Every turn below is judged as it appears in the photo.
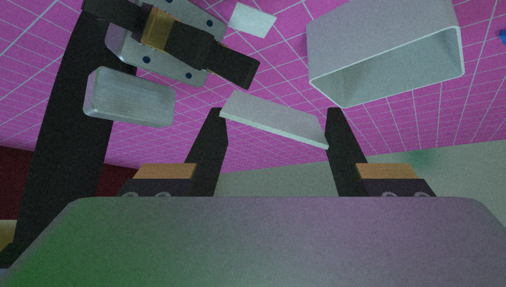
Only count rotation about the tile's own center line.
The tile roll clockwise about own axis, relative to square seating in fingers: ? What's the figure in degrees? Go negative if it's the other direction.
19

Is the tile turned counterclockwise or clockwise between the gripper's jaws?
Clockwise
